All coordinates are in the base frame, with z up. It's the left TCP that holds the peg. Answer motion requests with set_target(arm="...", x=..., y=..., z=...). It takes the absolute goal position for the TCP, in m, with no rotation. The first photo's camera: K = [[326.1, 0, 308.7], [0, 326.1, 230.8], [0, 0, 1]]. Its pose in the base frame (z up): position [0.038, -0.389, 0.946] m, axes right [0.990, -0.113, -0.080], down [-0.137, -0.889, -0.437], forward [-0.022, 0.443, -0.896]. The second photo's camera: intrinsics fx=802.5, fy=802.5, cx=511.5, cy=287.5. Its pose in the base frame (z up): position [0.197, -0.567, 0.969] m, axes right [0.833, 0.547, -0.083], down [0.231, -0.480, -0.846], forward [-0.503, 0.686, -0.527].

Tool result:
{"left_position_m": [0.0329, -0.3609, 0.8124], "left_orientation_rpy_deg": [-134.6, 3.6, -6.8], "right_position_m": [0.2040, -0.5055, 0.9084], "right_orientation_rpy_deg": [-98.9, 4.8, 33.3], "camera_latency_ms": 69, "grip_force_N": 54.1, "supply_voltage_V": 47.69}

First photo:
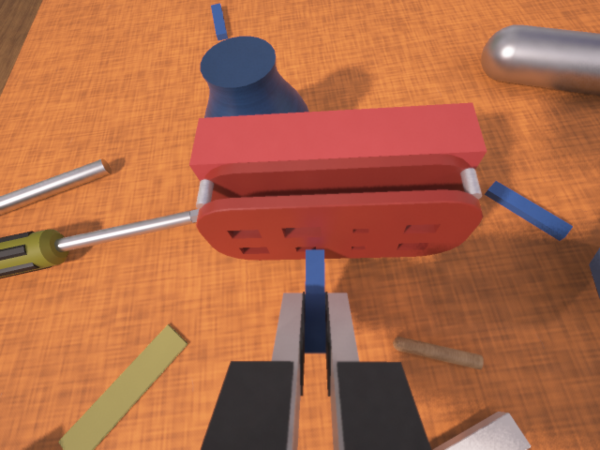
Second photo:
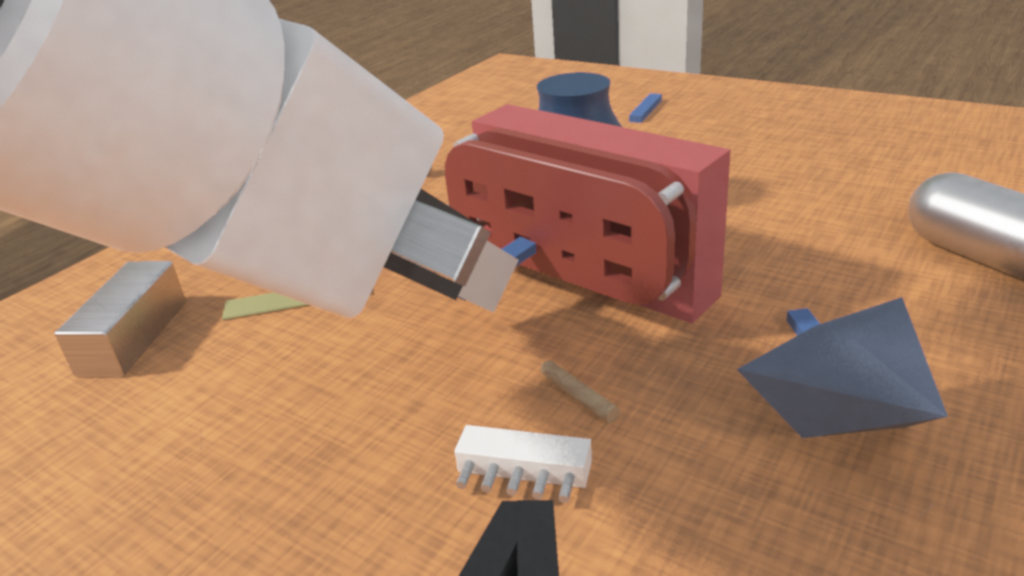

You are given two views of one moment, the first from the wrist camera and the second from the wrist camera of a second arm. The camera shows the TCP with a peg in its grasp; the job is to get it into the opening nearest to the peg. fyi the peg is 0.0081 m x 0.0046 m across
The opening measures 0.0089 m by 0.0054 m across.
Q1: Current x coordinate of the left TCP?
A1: 0.0329 m
